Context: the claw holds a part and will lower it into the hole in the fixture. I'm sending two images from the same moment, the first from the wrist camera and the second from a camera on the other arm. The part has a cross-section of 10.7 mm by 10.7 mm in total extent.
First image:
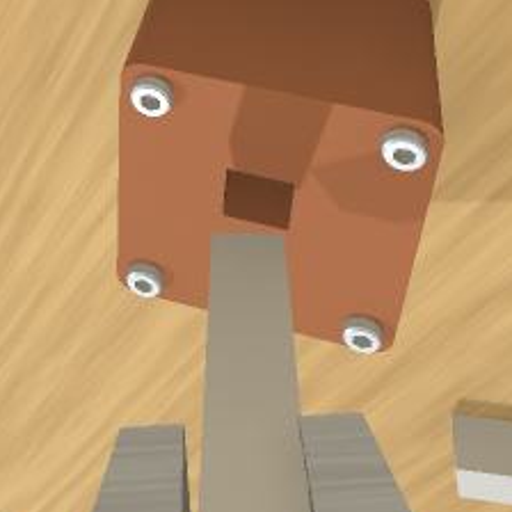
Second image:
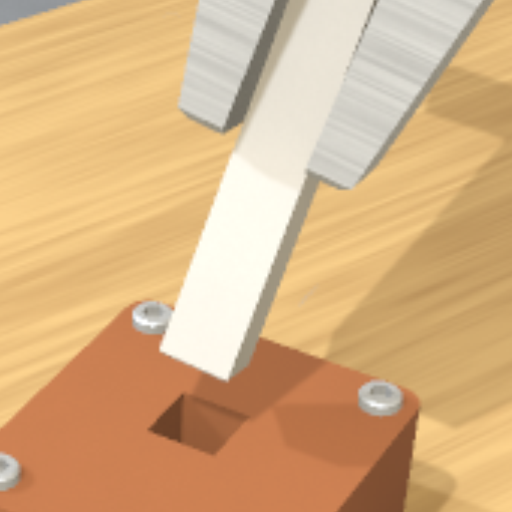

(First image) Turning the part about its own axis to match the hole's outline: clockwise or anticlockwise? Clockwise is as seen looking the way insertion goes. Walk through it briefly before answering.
Across its tip, its midline runs from (212, 266) to (283, 268)
Matched to the hole, that would run from (212, 262) to (283, 272)
So it's rolled about 7° anticlockwise
So: Clockwise

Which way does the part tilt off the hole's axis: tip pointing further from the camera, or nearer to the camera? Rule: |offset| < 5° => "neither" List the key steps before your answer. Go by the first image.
If it were straight, the part would be seen about 57° from end-on
It's seen about 34° from end-on
Its tail end leans 57 - 34 = 23° nearer to the camera, so its tip points further from the camera
So: Further

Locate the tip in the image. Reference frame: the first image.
(247, 267)

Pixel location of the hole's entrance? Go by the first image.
(257, 200)

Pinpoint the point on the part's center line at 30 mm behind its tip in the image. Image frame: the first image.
(252, 449)

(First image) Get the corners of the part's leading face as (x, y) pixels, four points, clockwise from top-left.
(211, 231), (283, 232), (284, 303), (212, 301)

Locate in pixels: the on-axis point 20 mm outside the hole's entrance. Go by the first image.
(238, 328)

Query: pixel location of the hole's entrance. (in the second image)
(198, 423)

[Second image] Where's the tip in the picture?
(203, 359)

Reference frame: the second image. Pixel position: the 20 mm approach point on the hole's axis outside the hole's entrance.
(206, 309)

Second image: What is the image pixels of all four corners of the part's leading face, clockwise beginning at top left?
(158, 352), (181, 337), (247, 367), (226, 382)

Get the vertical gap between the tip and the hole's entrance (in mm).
11.3 mm

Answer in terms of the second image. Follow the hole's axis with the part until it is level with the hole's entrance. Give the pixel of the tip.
(198, 422)

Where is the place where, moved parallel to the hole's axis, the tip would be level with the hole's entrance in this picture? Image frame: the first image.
(257, 199)
